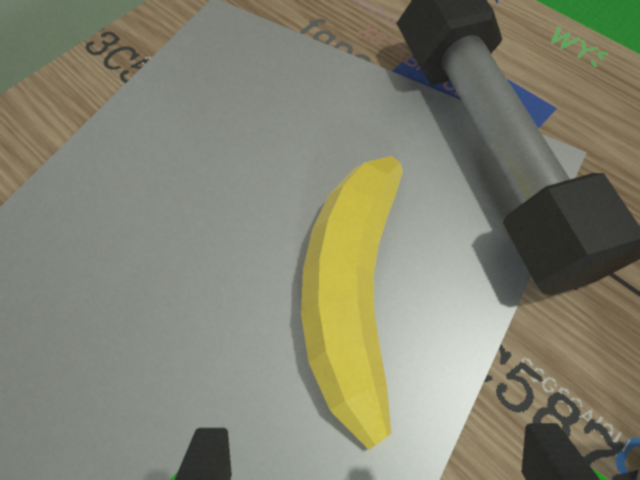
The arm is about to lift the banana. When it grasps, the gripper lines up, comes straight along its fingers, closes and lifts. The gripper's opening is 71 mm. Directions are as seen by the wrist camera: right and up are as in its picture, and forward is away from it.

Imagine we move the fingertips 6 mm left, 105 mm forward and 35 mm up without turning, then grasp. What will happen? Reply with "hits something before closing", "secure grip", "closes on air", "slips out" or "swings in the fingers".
secure grip

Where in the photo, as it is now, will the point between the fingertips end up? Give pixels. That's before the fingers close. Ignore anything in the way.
[336, 274]

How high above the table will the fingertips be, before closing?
12 mm

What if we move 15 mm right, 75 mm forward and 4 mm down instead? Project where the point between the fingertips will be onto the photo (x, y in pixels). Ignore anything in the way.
[391, 378]

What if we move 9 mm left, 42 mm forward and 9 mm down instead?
[332, 420]

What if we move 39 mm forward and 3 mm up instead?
[361, 388]

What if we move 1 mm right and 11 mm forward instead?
[372, 432]

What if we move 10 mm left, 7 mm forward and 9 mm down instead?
[334, 475]

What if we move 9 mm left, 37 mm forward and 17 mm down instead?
[333, 453]

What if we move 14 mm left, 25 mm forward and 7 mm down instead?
[319, 437]
